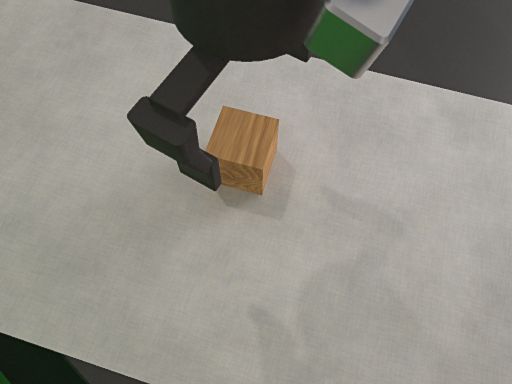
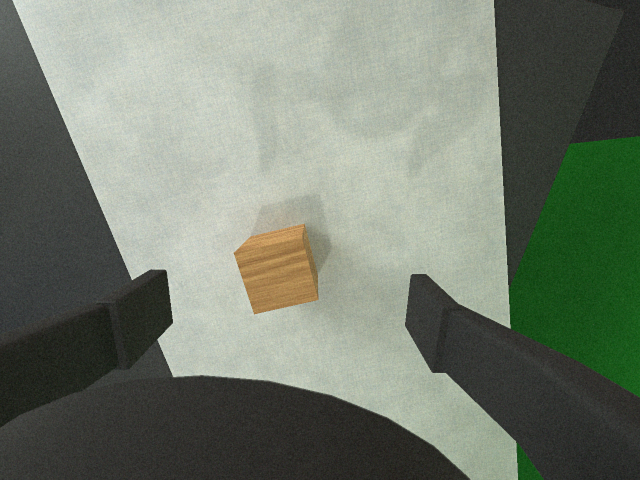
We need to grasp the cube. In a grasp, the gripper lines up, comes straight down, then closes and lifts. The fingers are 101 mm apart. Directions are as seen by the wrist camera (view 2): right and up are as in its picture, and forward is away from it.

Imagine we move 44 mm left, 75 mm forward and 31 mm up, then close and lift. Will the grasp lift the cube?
No

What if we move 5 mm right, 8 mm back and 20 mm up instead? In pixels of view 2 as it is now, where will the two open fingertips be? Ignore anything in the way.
[171, 250] and [425, 254]

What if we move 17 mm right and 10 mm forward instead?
[220, 292] and [436, 295]

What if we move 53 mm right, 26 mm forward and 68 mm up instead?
[300, 154] and [491, 159]

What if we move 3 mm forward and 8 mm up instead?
[174, 277] and [404, 281]
